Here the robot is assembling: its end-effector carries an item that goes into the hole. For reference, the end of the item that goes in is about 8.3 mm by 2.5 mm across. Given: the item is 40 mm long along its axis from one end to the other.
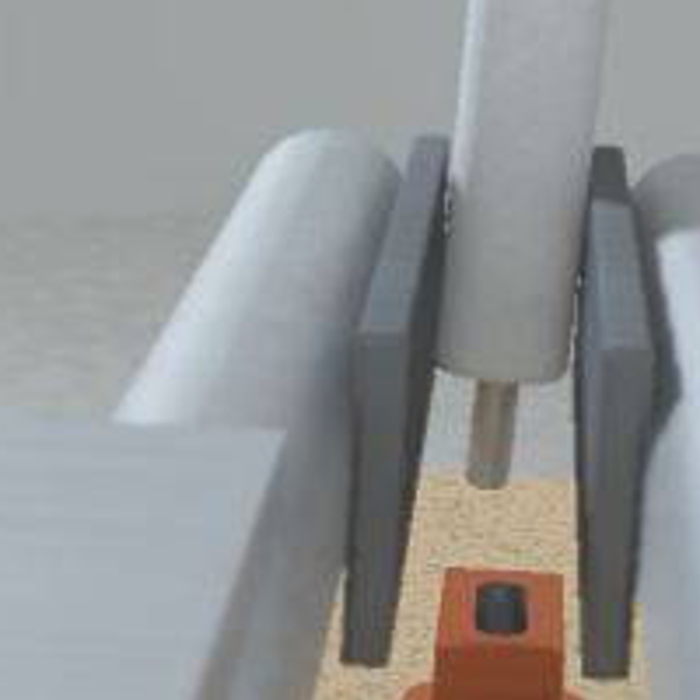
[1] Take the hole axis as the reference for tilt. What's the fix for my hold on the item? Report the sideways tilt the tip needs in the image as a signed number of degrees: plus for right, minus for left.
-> 2°
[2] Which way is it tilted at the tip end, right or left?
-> left
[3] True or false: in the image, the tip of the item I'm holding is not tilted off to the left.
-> False
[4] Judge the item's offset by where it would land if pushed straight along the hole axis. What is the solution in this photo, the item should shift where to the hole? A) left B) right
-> B
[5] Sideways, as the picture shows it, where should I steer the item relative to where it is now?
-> Further right
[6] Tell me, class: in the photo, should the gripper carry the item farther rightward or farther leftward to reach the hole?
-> It should carry it farther rightward.
